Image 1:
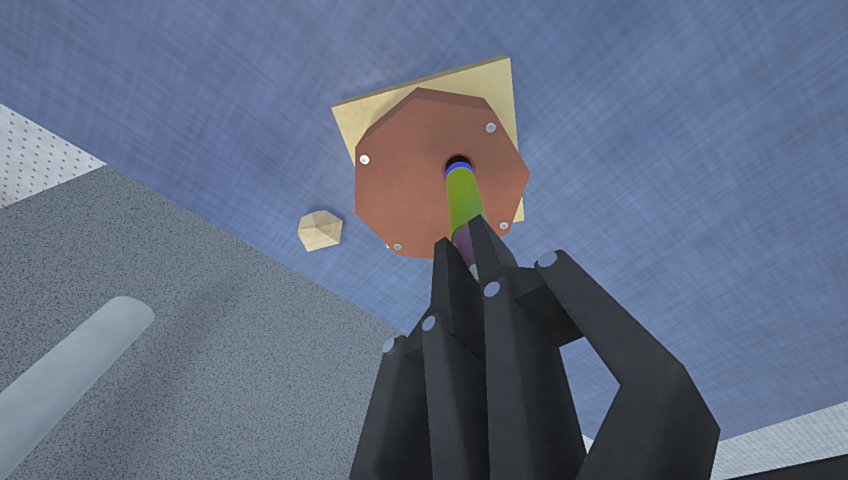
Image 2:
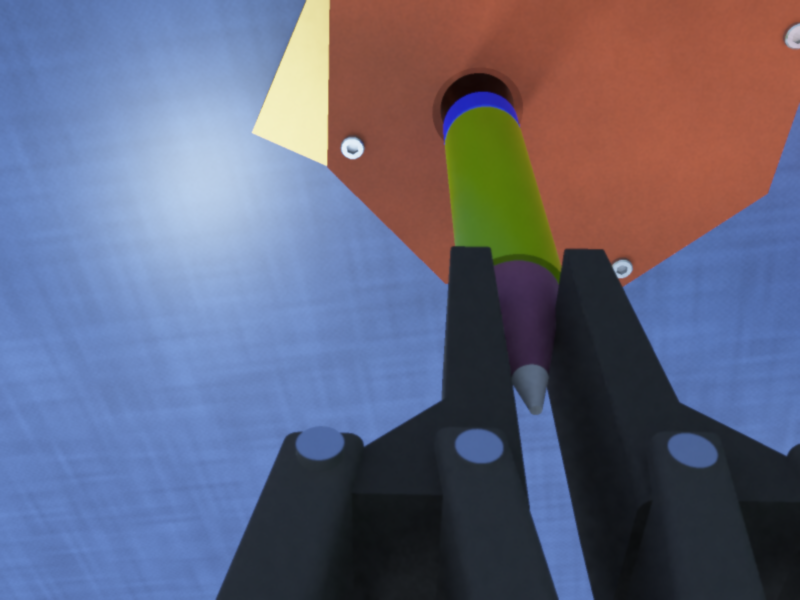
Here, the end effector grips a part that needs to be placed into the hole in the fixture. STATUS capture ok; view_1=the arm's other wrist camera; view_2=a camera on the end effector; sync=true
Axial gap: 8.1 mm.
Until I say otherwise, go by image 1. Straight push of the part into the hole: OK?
Yes. It's lined up and straight, so slide it straight in.
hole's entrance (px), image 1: (458, 169)
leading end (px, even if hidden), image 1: (459, 174)
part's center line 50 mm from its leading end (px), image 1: (467, 217)
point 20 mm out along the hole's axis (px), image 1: (461, 183)
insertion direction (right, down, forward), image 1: [0.01, -0.57, 0.82]
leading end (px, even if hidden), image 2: (480, 126)
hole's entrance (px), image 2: (477, 111)
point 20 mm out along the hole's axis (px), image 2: (484, 148)
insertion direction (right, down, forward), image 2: [0.01, -0.57, 0.82]
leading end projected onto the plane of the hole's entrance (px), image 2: (477, 112)
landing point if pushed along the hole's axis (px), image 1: (458, 169)
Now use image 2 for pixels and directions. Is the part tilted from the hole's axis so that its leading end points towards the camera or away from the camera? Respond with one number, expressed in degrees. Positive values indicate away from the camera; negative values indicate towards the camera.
0
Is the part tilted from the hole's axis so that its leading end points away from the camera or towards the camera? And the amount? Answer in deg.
0°
